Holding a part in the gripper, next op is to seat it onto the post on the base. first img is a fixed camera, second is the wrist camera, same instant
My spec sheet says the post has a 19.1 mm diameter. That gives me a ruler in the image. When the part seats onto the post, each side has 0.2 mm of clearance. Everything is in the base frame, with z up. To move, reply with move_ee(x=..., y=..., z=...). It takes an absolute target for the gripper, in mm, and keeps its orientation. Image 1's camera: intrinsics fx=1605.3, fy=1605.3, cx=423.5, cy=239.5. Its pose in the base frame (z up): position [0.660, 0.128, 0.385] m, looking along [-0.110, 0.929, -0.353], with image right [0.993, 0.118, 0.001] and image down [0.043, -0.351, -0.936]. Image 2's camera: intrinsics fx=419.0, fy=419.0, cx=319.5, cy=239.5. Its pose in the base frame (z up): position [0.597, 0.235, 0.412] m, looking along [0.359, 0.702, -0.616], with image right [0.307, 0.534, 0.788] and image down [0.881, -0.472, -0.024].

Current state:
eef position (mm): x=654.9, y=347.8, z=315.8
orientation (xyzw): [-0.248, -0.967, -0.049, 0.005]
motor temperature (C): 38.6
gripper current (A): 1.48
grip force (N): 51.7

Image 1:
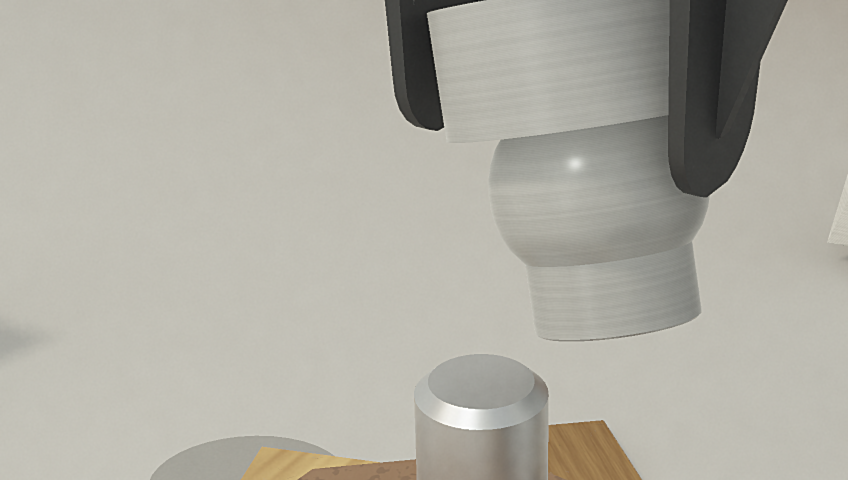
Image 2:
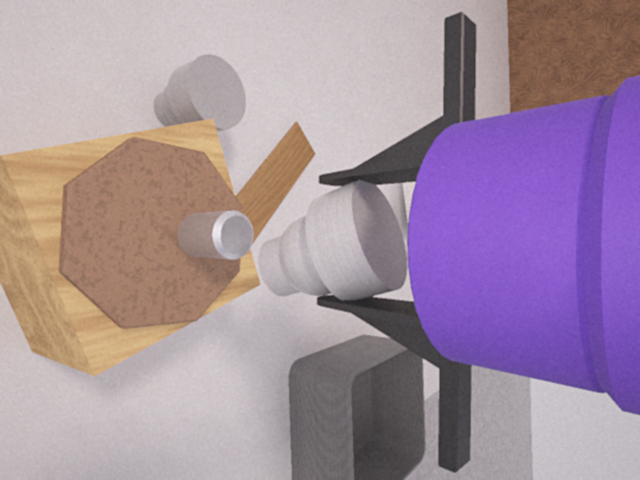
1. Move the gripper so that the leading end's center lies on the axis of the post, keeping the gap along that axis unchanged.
move_ee(x=635.9, y=340.3, z=314.8)
